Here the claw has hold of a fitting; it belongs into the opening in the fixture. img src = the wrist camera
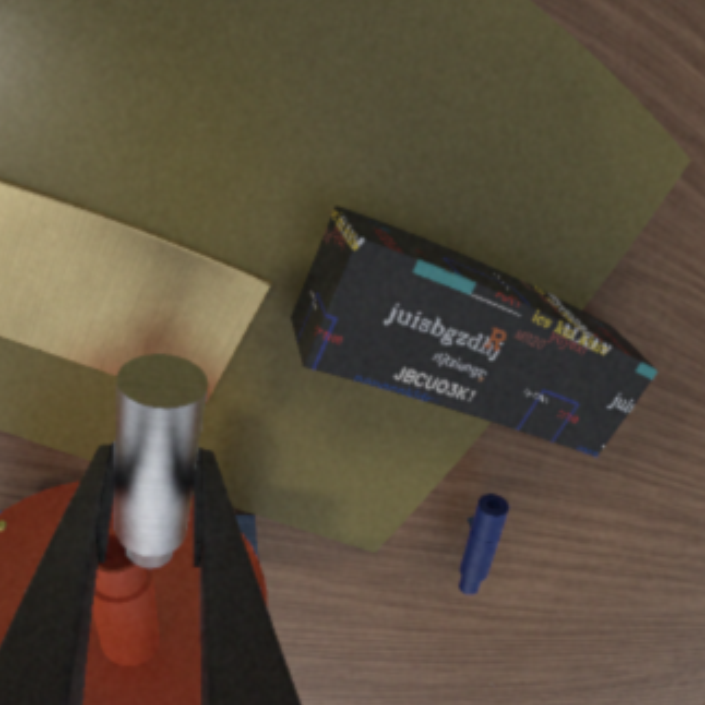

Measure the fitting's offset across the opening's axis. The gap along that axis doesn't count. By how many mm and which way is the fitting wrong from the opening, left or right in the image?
9 mm right
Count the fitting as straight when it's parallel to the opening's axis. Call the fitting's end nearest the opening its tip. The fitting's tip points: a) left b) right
a
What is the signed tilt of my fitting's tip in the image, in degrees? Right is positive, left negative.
-5.1°
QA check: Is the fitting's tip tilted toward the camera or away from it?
The tip is tilted 5.1° away from the camera.
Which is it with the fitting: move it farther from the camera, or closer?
Move it farther from the camera, 3 mm.
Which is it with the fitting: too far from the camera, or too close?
Too close to the camera, 3 mm.
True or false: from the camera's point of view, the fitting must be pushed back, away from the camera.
True
